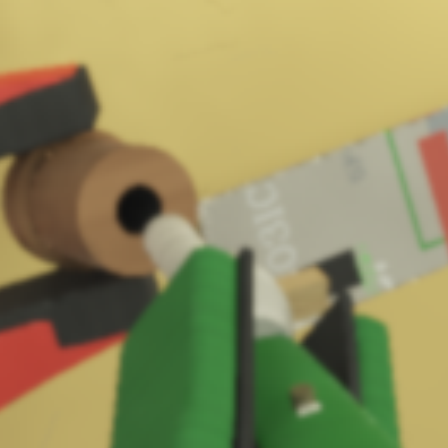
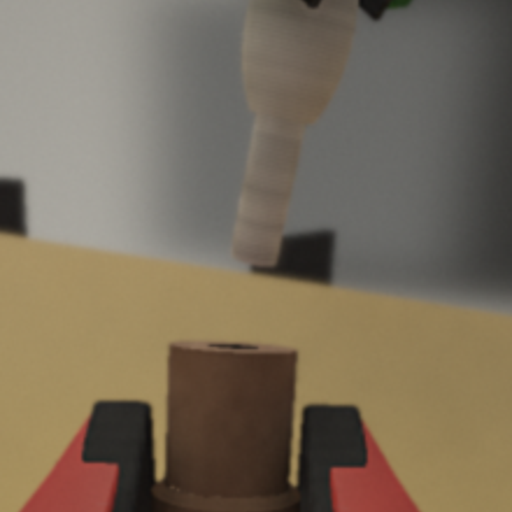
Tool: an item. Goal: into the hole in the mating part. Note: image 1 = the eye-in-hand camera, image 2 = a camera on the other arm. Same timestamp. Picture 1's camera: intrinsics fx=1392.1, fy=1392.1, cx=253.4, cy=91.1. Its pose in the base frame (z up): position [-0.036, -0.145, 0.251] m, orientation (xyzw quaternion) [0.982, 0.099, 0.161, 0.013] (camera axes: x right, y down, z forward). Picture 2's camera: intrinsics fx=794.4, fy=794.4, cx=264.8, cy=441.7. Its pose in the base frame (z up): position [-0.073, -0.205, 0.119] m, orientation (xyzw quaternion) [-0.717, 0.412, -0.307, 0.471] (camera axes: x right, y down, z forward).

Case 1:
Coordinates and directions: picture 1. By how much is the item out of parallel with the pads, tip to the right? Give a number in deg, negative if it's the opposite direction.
-4
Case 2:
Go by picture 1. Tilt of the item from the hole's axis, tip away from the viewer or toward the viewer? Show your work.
Tip at [167, 237]
30 mm back along its center line: [248, 345]
If it were straight, that would be at [307, 270]
The difference has a component of 35.2 px toward the viewer
At about 9.68 px/mm, that's 35.2 / 9.68 = 3.6 mm
Its back end leans asin(3.6 / 30) = 7° that way, so its tip points away from the viewer
Answer: away
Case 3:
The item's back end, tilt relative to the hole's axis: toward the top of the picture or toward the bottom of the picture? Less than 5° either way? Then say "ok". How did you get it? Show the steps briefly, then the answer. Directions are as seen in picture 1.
Tip at [167, 237]
30 mm back along its center line: [248, 345]
If it were straight, that would be at [307, 270]
The difference has a component of 85.2 px toward the bottom of the picture
At about 11.32 px/mm, that's 85.2 / 11.32 = 7.5 mm
Its back end leans asin(7.5 / 30) = 14° that way, so its tip points toward the top of the picture
Answer: down
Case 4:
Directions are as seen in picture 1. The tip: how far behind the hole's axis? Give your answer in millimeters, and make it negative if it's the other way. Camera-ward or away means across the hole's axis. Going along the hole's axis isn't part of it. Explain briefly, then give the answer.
Picture 1: tip at [167, 237], hole at [139, 210]
Picture 2: tip at [252, 260], hole at [233, 346]
Let g be the gap along the axis, d the offset away from picture 1's camera, and s the offset downward in picture 1
s ≈ 2.3 mm
In picture 1 it looks 3.6 mm out along the axis: 0.41 g + 0.91 d - 0.02 s = 3.6
In picture 2 it looks 9.7 mm out along the axis: 1.0 g + 0.07 d - 0.04 s = 9.7
Solving: g = 9.8 mm, d = -0.4 mm
Answer: -0.4
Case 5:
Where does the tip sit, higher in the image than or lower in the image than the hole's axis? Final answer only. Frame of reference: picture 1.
lower
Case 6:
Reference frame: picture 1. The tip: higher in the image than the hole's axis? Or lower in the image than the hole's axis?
lower
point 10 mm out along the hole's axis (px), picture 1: [175, 217]
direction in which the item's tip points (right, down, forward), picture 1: [-0.30, -0.22, 0.93]
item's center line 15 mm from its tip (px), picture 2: [281, 119]
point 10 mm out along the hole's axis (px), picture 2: [237, 258]
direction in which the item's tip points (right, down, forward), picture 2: [-0.20, 0.89, 0.41]
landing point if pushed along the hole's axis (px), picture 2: [248, 348]
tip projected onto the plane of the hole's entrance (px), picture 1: [131, 229]
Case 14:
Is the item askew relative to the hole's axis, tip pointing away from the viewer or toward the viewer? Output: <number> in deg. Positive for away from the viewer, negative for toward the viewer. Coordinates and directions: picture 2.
14
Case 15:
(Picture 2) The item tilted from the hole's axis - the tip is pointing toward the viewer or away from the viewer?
away
